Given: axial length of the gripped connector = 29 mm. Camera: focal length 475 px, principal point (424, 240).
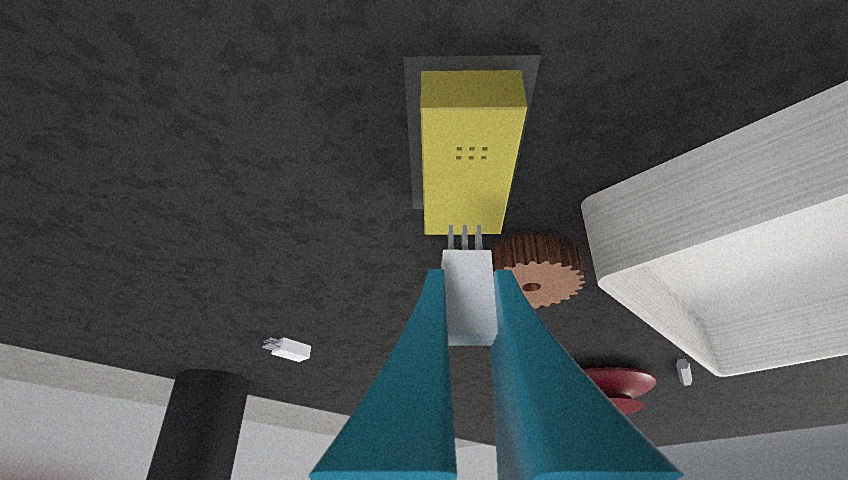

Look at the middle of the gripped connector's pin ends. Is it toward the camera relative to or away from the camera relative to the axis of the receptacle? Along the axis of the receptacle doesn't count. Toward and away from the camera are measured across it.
Away

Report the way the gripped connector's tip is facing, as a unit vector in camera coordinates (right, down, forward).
[0.00, -0.87, 0.50]

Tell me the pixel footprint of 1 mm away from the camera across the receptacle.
2.5

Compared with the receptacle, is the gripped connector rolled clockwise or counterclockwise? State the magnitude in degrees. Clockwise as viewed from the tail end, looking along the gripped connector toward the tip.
Clockwise, 2°

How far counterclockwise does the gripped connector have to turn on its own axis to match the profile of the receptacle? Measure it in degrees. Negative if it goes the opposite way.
2

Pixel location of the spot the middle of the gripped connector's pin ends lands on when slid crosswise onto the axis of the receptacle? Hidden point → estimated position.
(476, 224)

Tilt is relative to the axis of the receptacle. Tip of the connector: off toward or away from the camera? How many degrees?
Toward, 3°

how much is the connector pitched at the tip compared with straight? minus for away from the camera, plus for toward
+3°

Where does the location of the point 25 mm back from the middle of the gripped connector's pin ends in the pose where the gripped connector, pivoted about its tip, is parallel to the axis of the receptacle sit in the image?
(468, 321)

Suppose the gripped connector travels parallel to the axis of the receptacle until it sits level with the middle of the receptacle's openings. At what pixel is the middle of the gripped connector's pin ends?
(460, 159)

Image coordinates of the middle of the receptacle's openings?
(471, 153)

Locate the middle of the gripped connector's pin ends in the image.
(464, 229)

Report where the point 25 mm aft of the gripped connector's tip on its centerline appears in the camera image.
(468, 323)

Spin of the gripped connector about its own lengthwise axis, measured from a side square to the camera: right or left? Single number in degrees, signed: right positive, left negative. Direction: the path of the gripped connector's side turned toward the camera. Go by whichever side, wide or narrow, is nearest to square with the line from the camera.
7
